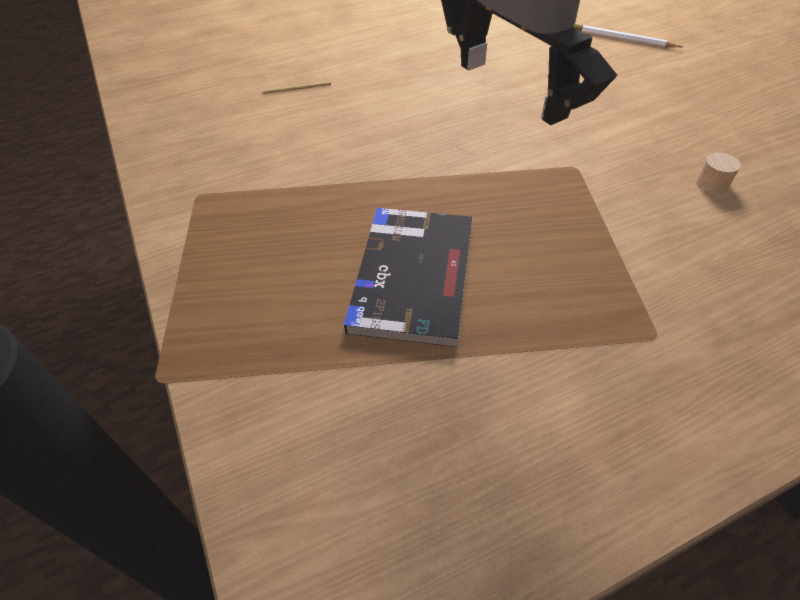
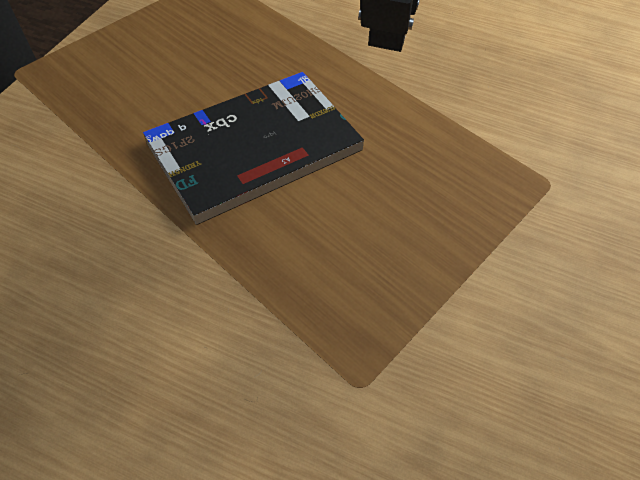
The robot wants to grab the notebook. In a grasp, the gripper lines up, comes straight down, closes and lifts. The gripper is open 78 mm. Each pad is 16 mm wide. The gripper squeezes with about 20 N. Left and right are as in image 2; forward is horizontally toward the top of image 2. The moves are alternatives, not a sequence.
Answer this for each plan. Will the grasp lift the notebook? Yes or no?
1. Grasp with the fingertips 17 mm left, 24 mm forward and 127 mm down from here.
No
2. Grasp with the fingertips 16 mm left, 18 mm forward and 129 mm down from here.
No
